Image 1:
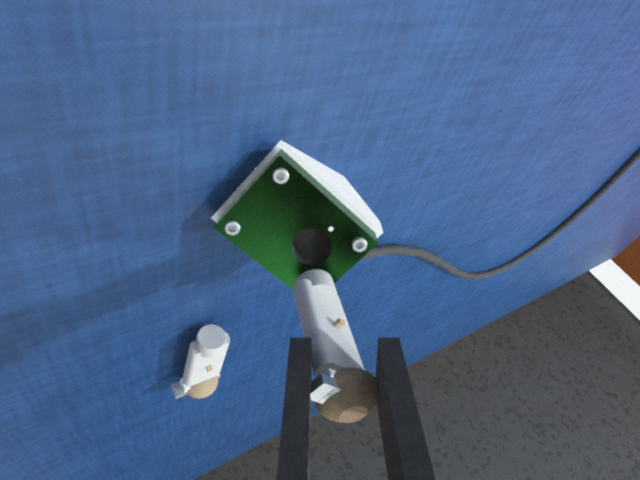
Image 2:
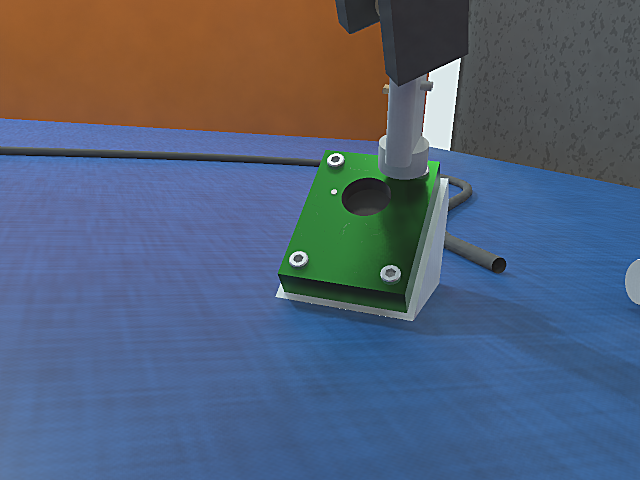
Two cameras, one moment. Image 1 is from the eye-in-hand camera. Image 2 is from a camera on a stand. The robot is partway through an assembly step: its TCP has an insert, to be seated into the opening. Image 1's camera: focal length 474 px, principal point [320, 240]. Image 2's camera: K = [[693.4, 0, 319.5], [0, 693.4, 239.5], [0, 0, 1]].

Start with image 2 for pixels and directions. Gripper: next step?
Swing the insert's back end 9.3° left and 18.9° closer to the camera, pivoting on its tip. Shift the insert 12.8 mm left and 5.9 mm closer to the camera. Then push it straight in.
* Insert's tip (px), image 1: [312, 282]
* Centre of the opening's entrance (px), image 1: [312, 246]
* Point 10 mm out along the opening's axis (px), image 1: [311, 257]
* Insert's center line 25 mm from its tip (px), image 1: [327, 330]
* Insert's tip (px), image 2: [402, 168]
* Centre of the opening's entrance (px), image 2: [366, 196]
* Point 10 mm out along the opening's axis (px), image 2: [362, 176]
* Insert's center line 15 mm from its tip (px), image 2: [405, 125]
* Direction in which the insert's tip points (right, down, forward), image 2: [0.00, 0.83, 0.56]
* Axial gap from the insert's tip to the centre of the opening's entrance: 4.6 mm
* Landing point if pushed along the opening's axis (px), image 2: [403, 177]
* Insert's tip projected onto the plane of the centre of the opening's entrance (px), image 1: [312, 277]
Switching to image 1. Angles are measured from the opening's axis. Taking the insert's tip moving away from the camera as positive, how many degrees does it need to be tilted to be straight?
16.1°
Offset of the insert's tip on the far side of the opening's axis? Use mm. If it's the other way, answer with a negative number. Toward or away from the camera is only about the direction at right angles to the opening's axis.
14.1
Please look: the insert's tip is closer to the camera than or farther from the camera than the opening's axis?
Farther
